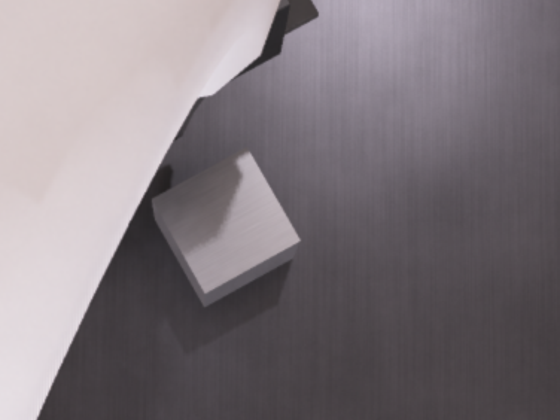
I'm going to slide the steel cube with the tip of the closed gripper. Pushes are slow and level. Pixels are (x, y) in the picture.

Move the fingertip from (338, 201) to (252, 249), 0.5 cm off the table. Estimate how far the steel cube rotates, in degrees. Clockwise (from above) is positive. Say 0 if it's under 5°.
20
